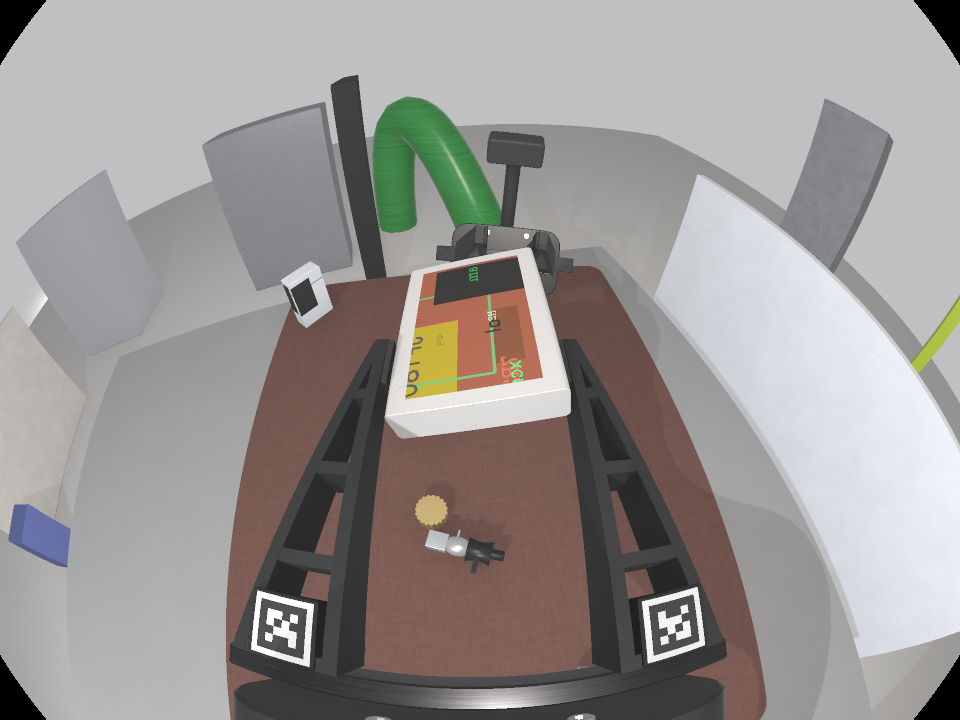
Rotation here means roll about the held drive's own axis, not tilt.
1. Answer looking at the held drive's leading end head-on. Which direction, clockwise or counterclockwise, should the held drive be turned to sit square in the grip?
Counterclockwise
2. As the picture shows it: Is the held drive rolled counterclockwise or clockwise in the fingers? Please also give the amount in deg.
12.8° counterclockwise
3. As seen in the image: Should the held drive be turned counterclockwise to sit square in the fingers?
No
